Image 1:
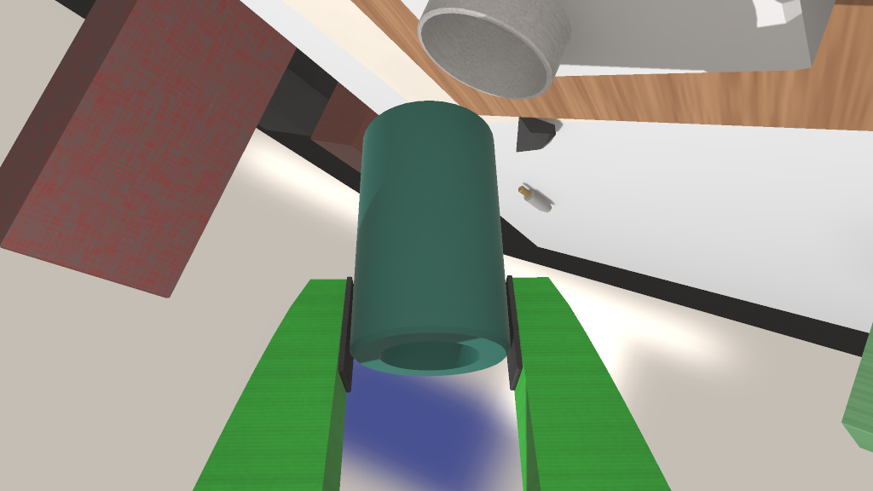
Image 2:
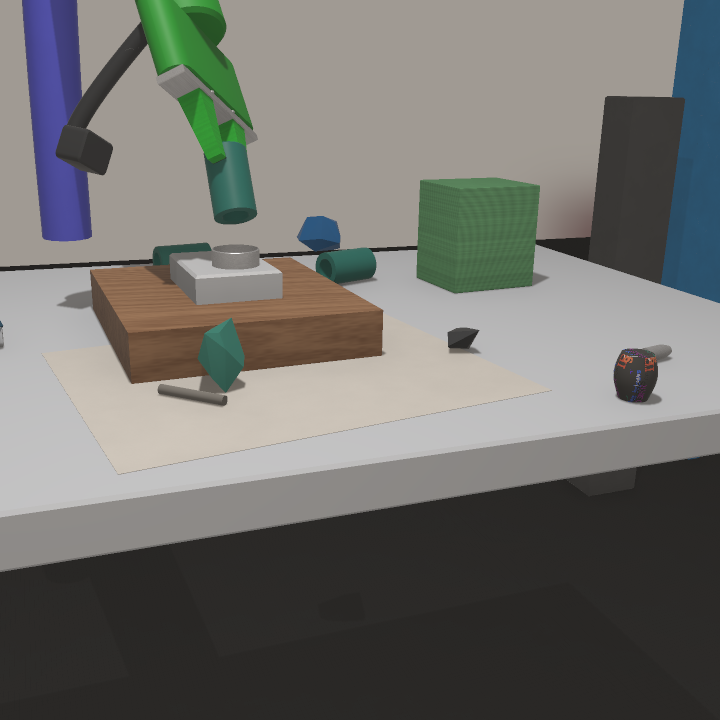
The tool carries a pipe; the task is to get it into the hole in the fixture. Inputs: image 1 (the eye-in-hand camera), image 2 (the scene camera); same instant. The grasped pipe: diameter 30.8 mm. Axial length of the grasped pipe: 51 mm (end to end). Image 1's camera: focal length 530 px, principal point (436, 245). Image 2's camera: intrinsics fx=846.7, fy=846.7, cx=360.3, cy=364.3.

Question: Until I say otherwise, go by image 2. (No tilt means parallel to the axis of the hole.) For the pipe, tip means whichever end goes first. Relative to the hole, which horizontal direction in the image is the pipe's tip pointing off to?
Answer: Right

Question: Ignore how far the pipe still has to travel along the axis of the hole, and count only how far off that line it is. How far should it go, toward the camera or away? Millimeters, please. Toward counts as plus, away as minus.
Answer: -4.4 mm

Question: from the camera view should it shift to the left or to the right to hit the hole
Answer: to the left

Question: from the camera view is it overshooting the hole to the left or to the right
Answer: to the right

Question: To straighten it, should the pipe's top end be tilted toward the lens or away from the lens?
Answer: Toward the lens, 30 degrees.
